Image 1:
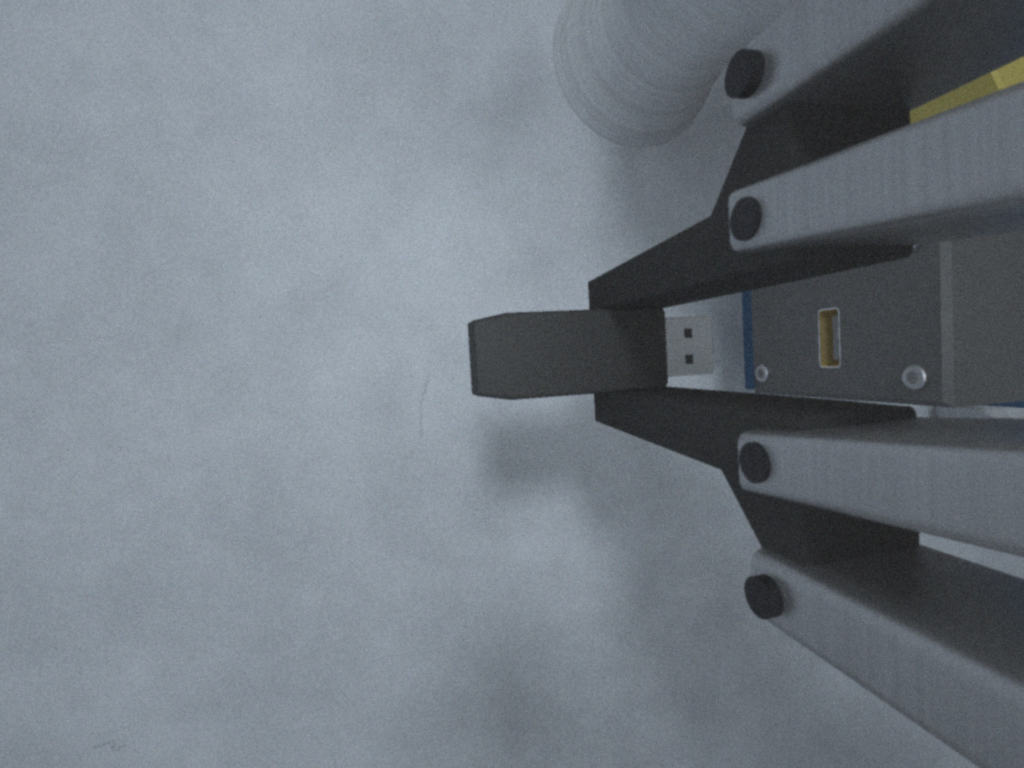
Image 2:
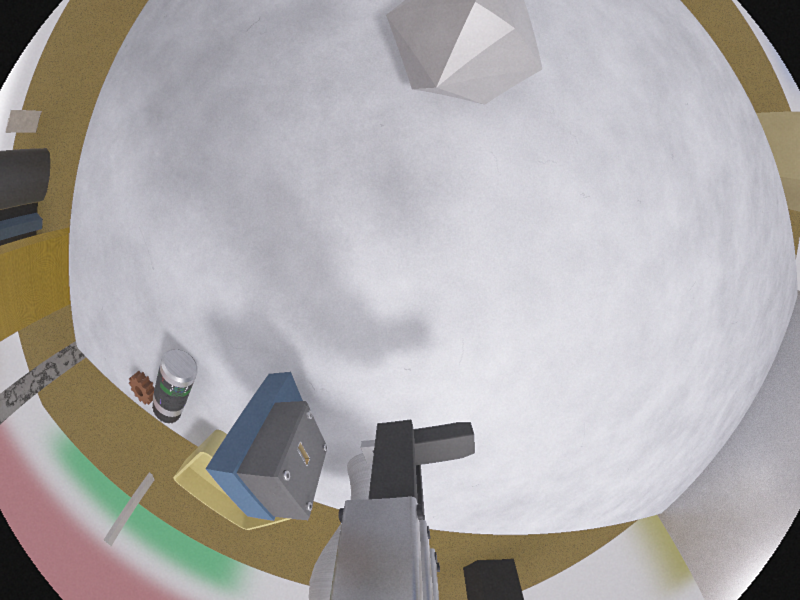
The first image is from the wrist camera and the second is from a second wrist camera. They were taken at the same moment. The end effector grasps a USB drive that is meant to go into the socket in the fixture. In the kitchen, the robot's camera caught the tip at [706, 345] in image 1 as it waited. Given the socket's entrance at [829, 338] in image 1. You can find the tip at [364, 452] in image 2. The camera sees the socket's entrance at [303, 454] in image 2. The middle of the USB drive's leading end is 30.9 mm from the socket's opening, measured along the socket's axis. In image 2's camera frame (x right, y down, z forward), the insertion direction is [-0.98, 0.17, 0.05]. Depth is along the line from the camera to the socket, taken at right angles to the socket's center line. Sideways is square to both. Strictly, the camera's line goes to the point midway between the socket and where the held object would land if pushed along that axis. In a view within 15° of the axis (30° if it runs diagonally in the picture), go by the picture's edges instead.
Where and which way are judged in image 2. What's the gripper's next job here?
It's lined up and straight, so push it straight in.
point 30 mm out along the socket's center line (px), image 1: [710, 345]
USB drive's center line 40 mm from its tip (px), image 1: [523, 355]
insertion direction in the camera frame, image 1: [0.97, -0.07, 0.23]
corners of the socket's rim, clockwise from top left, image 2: [300, 441], [309, 458], [307, 465], [297, 449]
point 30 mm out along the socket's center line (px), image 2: [362, 452]
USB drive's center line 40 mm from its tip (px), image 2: [451, 442]
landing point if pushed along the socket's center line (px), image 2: [303, 454]
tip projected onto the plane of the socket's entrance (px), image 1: [829, 337]
